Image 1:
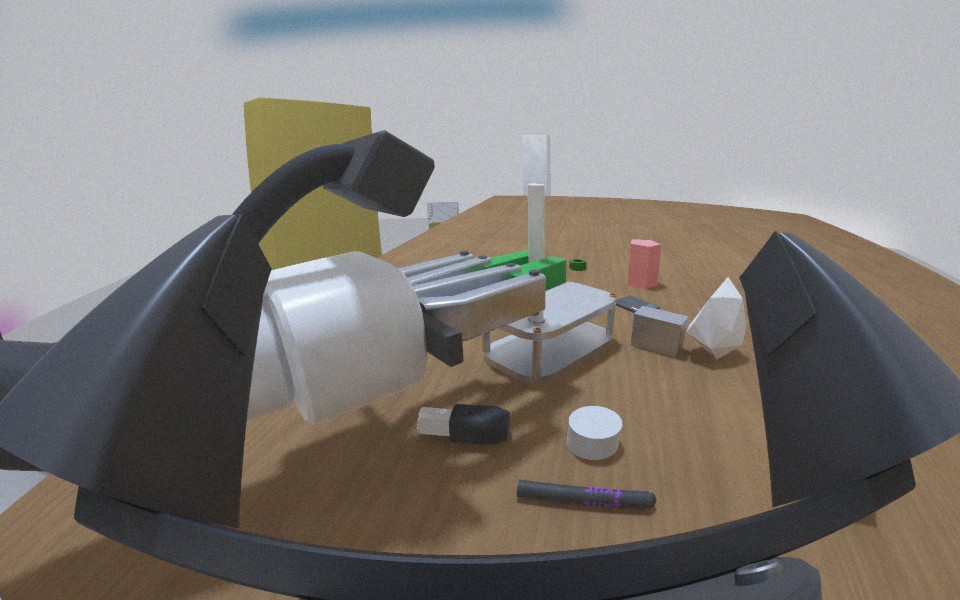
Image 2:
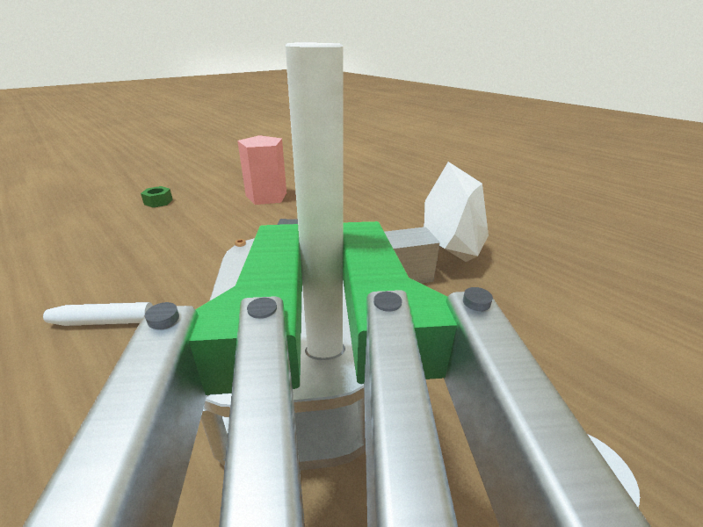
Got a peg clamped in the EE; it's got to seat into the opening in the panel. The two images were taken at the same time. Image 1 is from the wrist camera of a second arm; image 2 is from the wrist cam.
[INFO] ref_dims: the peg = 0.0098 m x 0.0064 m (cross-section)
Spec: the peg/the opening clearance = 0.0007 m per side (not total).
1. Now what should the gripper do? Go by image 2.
It's lined up and straight, so slide it straight in.
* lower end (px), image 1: [535, 319]
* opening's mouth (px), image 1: [536, 319]
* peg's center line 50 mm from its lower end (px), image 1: [536, 229]
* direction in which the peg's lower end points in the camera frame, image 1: [0.04, 0.94, 0.35]
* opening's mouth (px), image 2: [325, 349]
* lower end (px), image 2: [325, 349]
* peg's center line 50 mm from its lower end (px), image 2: [318, 174]
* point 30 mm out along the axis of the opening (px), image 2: [322, 257]
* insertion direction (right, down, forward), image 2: [-0.01, 0.84, 0.54]
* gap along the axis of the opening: 0.02 cm
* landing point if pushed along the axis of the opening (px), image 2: [325, 350]
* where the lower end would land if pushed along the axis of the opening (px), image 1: [535, 319]
